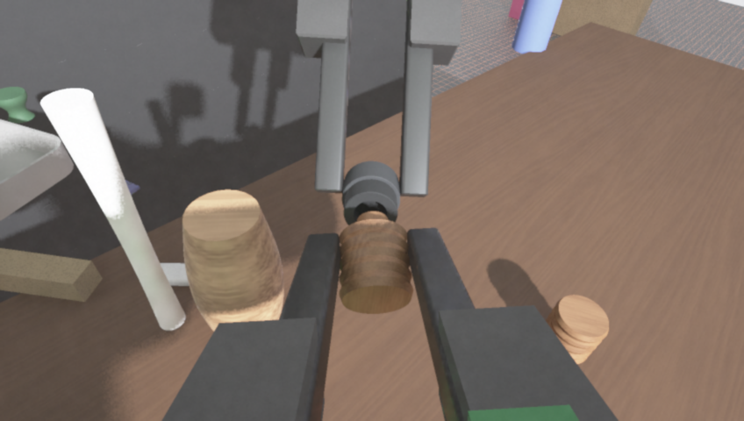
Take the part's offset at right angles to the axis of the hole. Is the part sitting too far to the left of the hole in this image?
No
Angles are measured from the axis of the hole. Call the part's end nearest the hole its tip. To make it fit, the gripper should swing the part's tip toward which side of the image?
Right
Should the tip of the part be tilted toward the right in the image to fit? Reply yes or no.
yes
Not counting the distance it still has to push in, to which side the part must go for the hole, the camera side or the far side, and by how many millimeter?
To the far side, 2 mm.
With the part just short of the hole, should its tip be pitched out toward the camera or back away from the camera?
Back away from the camera
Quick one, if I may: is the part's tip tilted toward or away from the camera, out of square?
Toward
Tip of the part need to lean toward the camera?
No
